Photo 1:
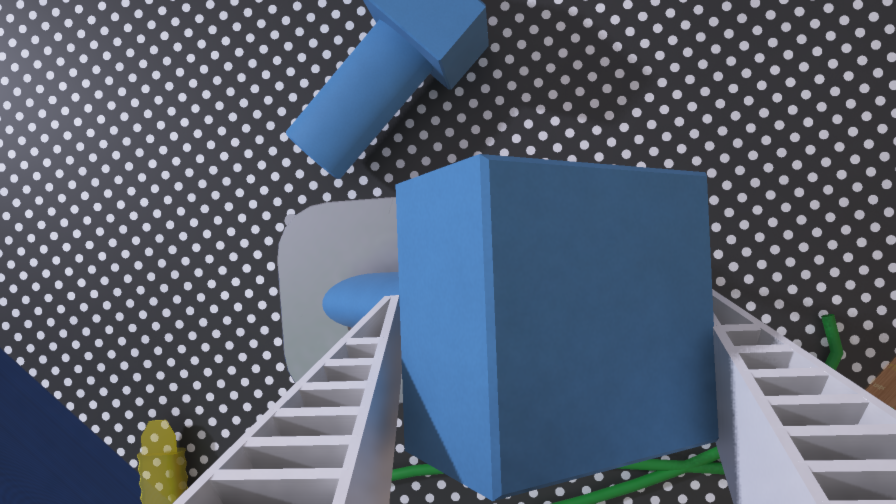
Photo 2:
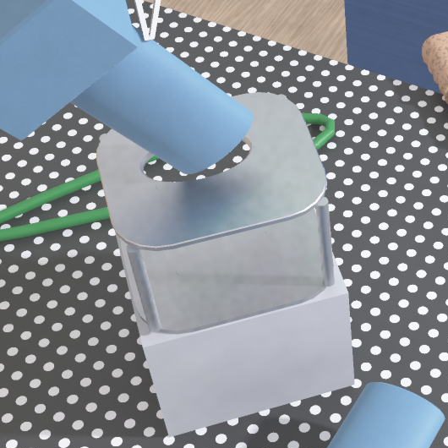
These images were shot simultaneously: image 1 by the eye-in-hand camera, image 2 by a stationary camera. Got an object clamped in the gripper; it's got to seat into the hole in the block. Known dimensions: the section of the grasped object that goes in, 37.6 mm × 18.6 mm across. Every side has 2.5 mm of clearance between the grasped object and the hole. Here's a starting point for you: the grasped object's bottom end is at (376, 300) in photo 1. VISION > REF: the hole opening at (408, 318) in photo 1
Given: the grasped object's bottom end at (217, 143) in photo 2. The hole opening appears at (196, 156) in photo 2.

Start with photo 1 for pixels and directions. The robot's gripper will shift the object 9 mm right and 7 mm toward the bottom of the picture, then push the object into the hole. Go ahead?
No. Tilt the object's back end 35° left and 3° toward the bottom of the picture, pivoting on its leading end. Roll it 2° counterclockwise, as seen from its back end. Then make that move, and push it straight in.
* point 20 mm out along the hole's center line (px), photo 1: (397, 325)
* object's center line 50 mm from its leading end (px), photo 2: (124, 79)
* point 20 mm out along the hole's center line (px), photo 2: (189, 119)
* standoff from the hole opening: 12 mm
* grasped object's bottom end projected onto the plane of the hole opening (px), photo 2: (221, 164)
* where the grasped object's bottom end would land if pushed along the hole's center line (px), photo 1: (383, 297)
